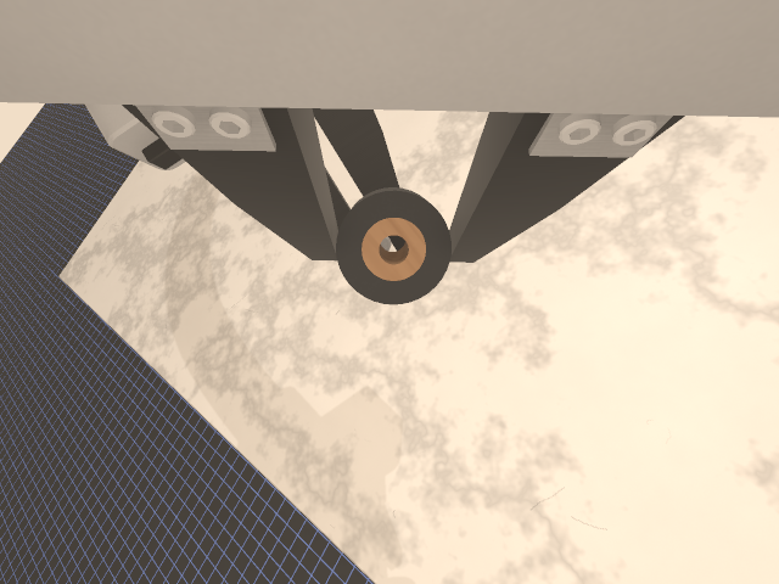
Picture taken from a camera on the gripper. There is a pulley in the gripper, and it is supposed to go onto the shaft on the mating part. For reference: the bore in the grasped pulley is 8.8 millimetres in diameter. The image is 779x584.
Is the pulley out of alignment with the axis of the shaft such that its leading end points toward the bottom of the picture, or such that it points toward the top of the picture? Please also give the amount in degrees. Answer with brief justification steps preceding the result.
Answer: Leading end at [392, 239]
10 mm back along its center line: [393, 244]
If it were straight, that would be at [394, 241]
The difference has a component of 3.4 px toward the bottom of the picture
At about 3.19 px/mm, that's 3.4 / 3.19 = 1.1 mm
Its back end leans asin(1.1 / 10) = 6° that way, so its leading end points toward the top of the picture
=> 6° up
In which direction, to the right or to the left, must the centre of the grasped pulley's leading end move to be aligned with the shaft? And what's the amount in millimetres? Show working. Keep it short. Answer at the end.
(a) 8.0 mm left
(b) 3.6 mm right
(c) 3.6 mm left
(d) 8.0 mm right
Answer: Leading end at [392, 239], shaft at [381, 243]
Gap along the axis ≈ 3.6 mm
Pushed straight on, it lands at [391, 238]
Its miss has a component of 10.3 px to the right
Scale that way ≈ 2.88 px/mm
Offset = 10.3 / 2.88 = 3.6 mm
=> c
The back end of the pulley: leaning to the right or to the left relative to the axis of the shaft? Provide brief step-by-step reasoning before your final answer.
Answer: Leading end at [392, 239]
10 mm back along its center line: [393, 244]
If it were straight, that would be at [394, 241]
The difference has a component of 1.3 px to the left
At about 3.17 px/mm, that's 1.3 / 3.17 = 0.4 mm
Its back end leans asin(0.4 / 10) = 2° that way, so its leading end points to the right
=> Left
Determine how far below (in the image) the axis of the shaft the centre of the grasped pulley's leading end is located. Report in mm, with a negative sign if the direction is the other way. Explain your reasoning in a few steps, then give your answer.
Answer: Leading end at [392, 239], shaft at [381, 243]
Gap along the axis ≈ 3.6 mm
Pushed straight on, it lands at [391, 238]
Its miss has a component of 5.5 px toward the top of the picture
Scale that way ≈ 2.9 px/mm
Offset = 5.5 / 2.9 = 1.9 mm
=> -1.9
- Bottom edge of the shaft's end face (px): [381, 251]
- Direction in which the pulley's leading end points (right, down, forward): [-0.01, -0.29, 0.96]
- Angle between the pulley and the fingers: 33°
